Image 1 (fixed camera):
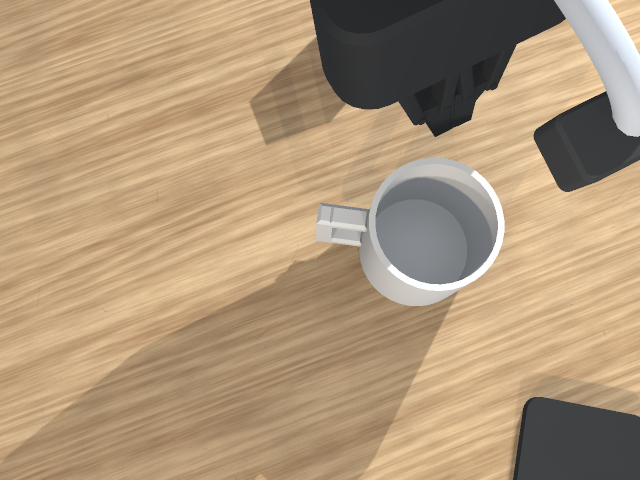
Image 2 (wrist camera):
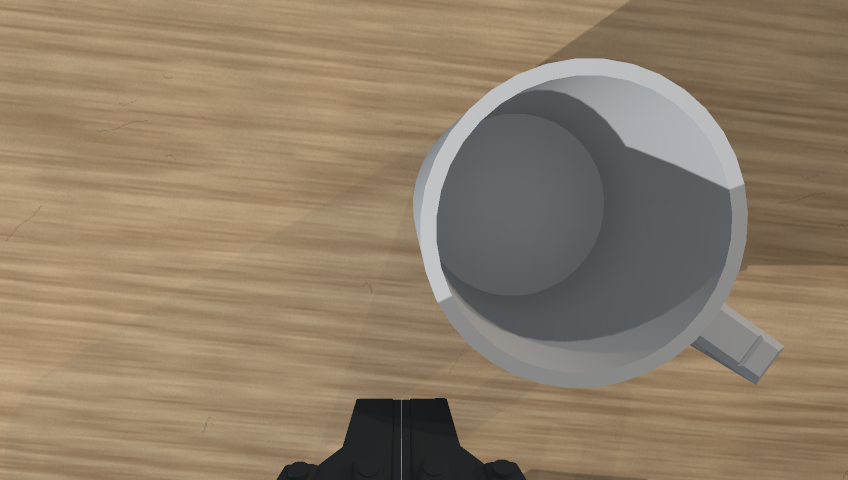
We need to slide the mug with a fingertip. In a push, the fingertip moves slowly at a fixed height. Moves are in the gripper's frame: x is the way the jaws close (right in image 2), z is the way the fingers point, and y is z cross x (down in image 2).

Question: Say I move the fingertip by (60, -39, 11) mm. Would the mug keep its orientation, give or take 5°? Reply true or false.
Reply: false

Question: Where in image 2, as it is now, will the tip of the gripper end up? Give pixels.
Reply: (631, 279)

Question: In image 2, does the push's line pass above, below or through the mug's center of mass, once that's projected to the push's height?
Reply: Below it

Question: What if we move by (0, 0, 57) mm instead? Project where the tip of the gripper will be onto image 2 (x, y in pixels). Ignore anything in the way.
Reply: (401, 319)

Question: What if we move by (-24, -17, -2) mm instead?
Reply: (307, 378)

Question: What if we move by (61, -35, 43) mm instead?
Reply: (595, 245)

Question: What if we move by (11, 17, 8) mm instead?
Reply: (440, 455)
